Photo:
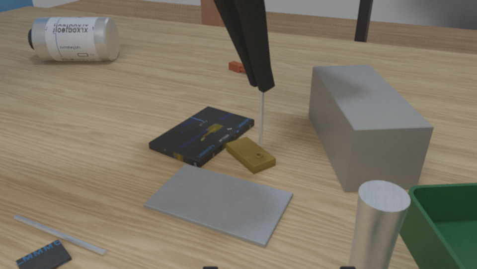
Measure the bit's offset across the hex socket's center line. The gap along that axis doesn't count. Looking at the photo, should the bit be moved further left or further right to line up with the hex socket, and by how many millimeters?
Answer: Further left, 1 mm

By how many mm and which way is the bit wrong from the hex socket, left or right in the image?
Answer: 1 mm right
